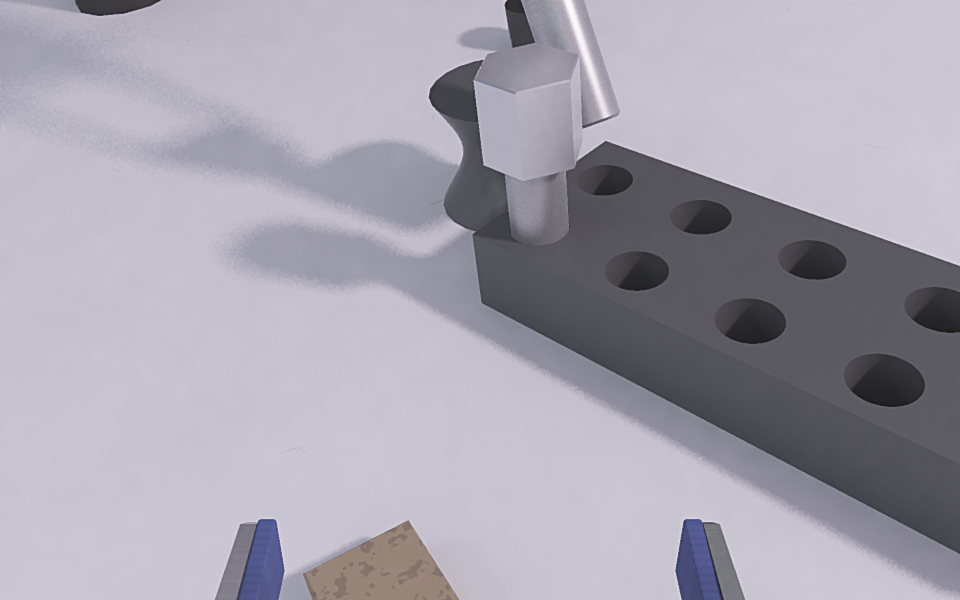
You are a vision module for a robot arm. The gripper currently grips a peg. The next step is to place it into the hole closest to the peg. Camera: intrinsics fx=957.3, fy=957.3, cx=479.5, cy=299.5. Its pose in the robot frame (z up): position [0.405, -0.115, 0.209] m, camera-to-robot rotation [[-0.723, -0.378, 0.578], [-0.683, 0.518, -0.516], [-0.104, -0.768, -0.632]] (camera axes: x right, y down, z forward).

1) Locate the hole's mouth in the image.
[604, 180]
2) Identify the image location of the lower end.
[593, 124]
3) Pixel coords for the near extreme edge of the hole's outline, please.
[605, 195]
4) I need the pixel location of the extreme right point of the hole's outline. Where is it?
[632, 178]
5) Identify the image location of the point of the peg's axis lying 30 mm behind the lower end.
[563, 34]
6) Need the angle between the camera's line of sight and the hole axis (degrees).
57 degrees
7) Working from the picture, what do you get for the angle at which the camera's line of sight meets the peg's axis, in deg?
88 degrees
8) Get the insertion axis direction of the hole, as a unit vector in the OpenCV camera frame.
[0.10, 0.77, 0.63]
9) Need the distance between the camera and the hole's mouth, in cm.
33.2 cm
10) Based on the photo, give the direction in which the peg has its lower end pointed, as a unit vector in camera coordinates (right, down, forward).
[0.34, 0.93, 0.16]
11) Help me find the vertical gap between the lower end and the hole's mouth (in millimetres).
22.8 mm
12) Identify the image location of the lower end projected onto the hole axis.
[603, 120]
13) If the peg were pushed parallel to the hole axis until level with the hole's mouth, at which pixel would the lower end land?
[595, 183]
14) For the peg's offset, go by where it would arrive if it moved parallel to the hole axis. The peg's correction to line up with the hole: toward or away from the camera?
Away
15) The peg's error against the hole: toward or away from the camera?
Toward
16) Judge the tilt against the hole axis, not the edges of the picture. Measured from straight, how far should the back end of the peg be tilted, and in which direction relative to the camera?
28°, toward the camera
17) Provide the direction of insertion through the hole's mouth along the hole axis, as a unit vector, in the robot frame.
[0.00, 0.00, -1.00]
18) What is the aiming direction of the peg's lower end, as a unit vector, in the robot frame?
[-0.50, 0.17, -0.85]
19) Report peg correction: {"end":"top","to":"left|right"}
{"end":"top","to":"right"}
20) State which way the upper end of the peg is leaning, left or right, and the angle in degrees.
Left, 17 degrees
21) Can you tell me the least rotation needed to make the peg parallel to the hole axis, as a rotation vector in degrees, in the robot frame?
[-10, -30, 0]
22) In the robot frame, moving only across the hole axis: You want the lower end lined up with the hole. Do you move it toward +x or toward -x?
-x
